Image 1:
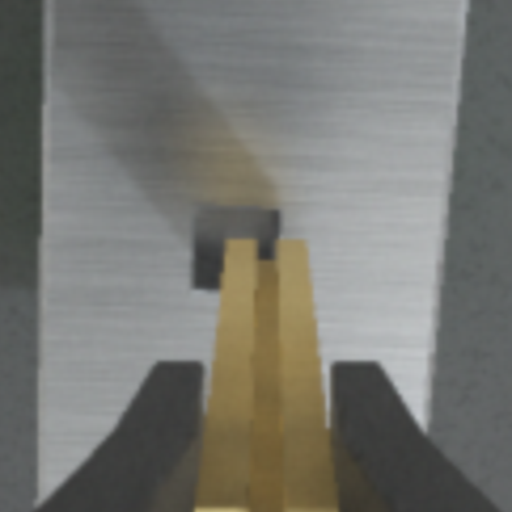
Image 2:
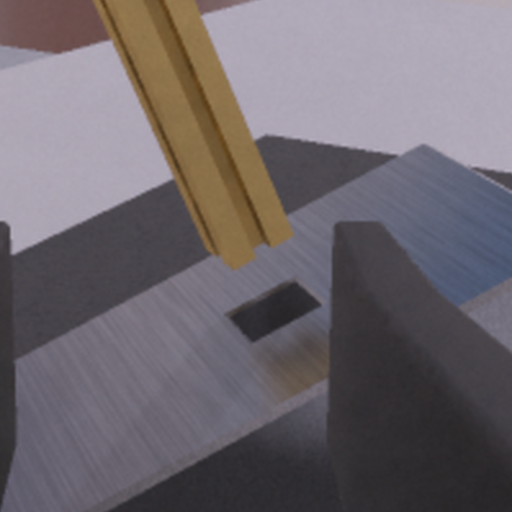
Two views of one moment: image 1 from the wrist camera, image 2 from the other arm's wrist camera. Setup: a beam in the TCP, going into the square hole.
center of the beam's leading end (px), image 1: (267, 278)
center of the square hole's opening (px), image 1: (236, 251)
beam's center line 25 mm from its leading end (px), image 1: (267, 325)
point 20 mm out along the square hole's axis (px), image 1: (240, 286)
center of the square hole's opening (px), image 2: (274, 308)
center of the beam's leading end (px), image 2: (249, 242)
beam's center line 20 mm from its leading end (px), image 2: (197, 122)
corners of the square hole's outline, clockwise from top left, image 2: (227, 314), (294, 278), (322, 303), (253, 340)
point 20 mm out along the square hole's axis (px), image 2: (221, 189)
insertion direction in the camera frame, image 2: [0.39, 0.82, 0.42]
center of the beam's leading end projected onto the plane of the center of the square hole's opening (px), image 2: (273, 296)
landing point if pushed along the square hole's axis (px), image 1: (264, 262)
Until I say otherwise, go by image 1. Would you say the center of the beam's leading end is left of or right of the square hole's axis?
right
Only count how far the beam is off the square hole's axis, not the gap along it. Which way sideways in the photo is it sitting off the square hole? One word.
right
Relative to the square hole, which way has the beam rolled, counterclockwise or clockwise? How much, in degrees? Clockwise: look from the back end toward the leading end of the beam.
4° counterclockwise
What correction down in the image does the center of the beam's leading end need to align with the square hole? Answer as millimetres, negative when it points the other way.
-1.5
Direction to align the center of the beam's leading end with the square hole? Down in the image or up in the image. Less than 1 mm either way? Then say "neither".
up
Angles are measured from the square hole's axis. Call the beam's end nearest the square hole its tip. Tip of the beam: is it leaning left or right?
Right.
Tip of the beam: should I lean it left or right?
Left.
